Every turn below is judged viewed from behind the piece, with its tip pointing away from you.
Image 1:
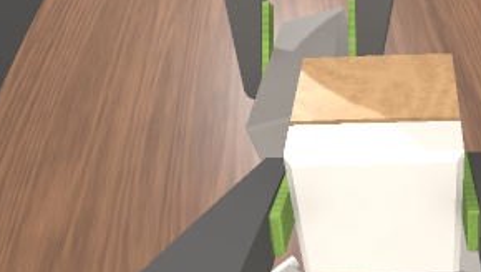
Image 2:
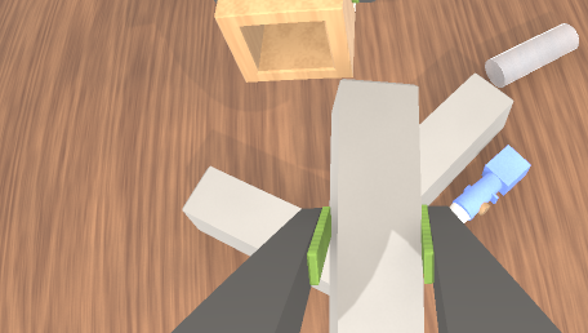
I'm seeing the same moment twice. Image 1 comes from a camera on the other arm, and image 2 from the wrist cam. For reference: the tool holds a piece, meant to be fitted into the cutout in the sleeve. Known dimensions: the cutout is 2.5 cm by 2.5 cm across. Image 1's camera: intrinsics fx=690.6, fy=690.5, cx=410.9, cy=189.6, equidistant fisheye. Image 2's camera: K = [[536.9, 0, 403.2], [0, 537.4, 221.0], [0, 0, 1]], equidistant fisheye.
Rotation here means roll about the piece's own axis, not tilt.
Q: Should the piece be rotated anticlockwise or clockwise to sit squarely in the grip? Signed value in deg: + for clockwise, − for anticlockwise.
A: -13.0

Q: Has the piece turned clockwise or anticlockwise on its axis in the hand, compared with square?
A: Clockwise
